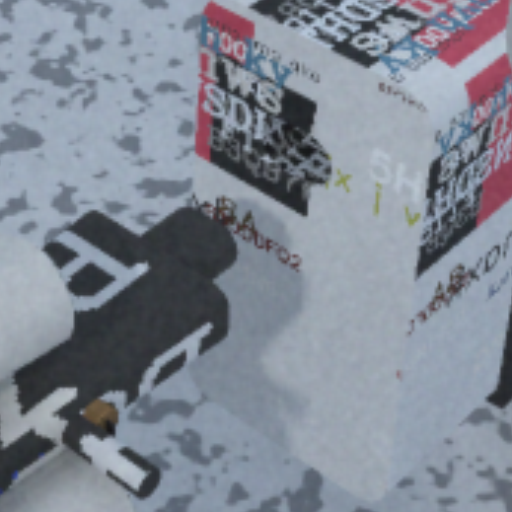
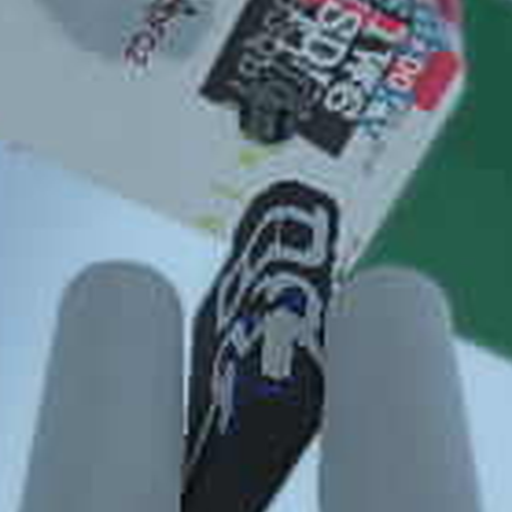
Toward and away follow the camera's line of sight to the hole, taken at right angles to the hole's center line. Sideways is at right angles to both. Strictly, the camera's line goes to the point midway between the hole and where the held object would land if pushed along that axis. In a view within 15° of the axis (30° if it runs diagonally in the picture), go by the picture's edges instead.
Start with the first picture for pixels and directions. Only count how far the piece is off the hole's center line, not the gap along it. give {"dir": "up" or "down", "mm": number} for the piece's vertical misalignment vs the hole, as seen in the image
{"dir": "down", "mm": 1.2}
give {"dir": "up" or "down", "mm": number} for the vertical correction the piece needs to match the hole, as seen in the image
{"dir": "up", "mm": 1.2}
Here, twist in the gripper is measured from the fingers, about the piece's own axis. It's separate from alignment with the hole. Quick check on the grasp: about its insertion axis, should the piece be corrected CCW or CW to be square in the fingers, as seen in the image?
CCW
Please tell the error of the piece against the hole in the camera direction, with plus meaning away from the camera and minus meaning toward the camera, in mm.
-2.4 mm
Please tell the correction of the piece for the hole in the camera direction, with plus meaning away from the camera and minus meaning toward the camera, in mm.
+2.4 mm
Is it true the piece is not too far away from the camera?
Yes
